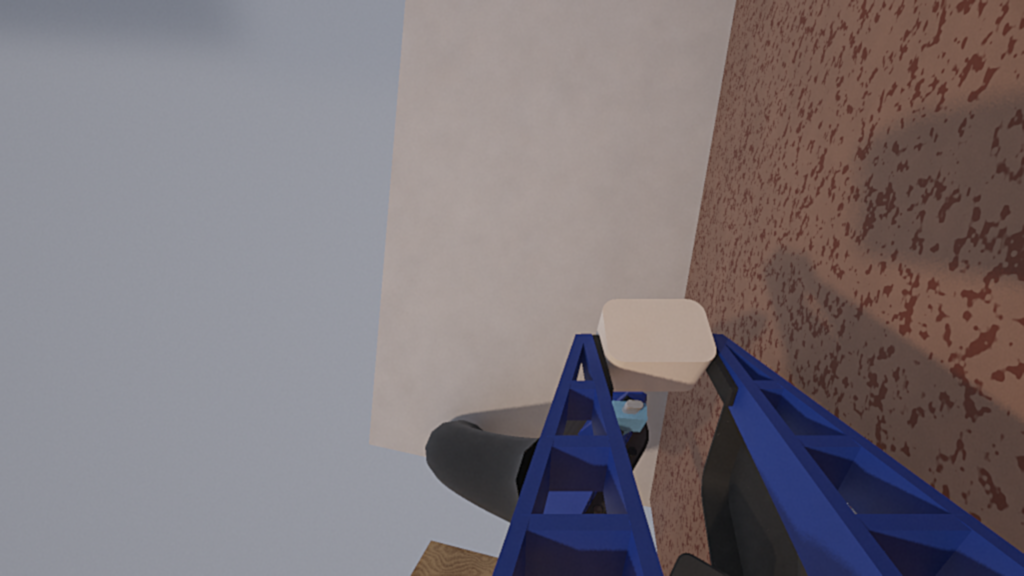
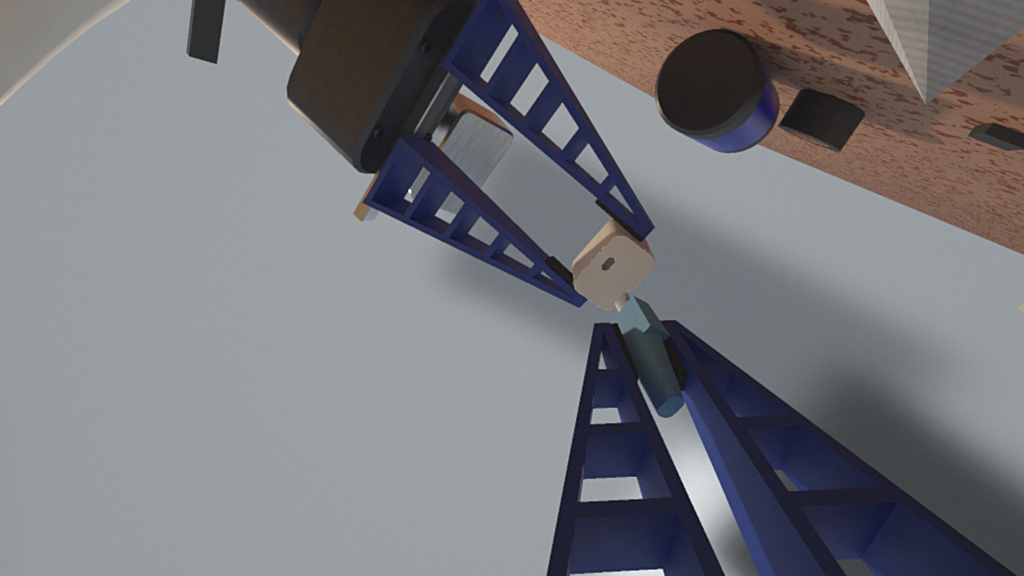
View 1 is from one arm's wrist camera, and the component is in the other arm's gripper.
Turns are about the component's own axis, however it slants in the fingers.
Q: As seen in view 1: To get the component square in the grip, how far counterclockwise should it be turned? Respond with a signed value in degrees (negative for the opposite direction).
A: -31.3
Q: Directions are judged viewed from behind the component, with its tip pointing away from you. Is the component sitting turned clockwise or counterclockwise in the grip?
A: Clockwise
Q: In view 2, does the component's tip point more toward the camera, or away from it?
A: Away
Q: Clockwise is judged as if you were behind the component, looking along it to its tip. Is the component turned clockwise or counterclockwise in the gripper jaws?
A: Clockwise
